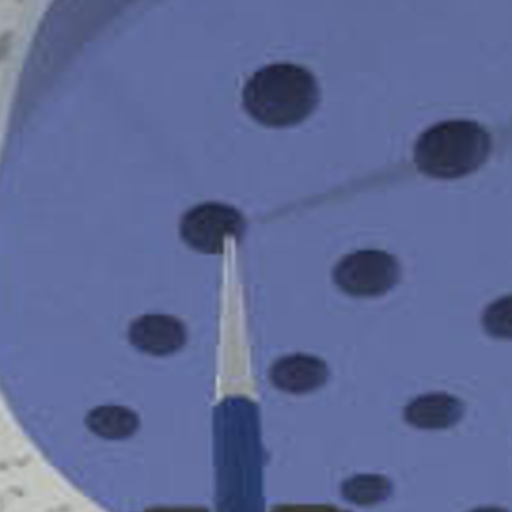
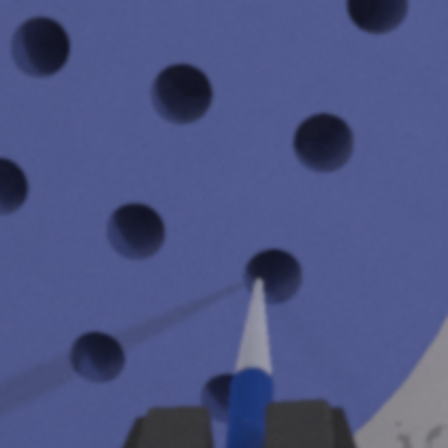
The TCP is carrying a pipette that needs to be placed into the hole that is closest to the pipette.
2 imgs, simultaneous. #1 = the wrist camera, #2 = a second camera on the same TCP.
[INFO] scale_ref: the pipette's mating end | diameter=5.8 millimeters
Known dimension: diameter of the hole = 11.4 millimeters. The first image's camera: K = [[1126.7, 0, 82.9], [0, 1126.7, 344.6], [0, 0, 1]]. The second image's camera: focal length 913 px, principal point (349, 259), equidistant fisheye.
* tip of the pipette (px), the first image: (229, 238)
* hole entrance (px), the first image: (212, 228)
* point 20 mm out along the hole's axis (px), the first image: (209, 315)
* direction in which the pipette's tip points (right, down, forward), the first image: [0.07, -0.68, 0.73]
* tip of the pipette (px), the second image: (258, 282)
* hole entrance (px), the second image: (273, 276)
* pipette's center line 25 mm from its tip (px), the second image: (255, 343)
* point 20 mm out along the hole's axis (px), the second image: (276, 315)
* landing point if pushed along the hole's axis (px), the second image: (258, 277)
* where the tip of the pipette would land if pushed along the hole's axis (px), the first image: (230, 228)
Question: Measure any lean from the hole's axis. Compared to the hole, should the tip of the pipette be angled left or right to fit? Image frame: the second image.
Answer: Left.
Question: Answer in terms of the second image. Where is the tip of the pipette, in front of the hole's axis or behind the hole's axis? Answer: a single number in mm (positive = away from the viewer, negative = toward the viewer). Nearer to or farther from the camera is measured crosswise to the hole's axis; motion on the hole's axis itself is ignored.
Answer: 0
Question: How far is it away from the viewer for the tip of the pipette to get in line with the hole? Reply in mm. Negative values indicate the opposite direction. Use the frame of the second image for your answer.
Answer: 0
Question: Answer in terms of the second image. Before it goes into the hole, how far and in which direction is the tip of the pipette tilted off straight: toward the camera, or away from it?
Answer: 4° toward the camera
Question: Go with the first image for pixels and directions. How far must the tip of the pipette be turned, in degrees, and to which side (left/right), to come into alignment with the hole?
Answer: 2 degrees, right
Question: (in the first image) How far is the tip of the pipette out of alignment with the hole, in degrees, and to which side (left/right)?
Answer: 2 degrees, left
